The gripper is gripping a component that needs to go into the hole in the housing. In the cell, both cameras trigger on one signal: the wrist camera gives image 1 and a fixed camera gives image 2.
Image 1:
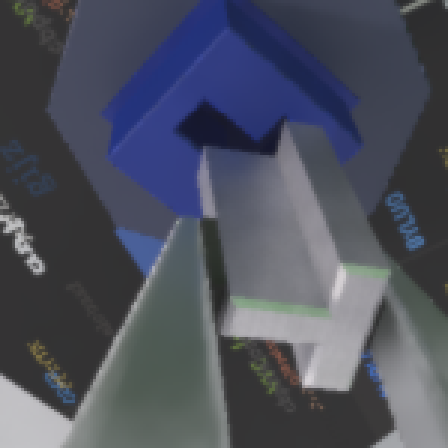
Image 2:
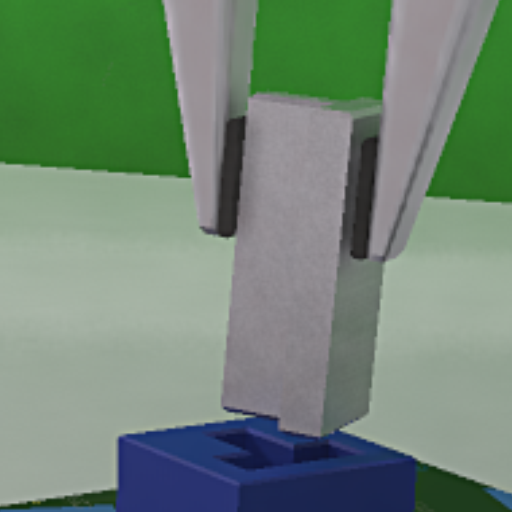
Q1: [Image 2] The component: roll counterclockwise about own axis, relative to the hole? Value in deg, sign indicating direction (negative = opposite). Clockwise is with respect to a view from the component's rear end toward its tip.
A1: 31

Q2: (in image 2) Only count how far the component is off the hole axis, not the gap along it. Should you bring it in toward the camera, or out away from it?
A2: Out away from it

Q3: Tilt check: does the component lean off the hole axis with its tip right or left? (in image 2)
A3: left

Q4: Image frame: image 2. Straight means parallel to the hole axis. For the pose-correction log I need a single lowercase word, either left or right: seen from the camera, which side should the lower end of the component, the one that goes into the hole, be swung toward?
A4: right
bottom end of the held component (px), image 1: (255, 167)
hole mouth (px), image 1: (235, 152)
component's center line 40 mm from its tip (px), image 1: (295, 311)
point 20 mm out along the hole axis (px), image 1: (241, 211)
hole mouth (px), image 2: (265, 445)
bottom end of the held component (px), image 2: (285, 419)
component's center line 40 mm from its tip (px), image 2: (314, 125)
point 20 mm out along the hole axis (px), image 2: (270, 301)
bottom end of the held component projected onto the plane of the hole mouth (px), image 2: (284, 448)
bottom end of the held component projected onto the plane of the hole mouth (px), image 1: (253, 156)
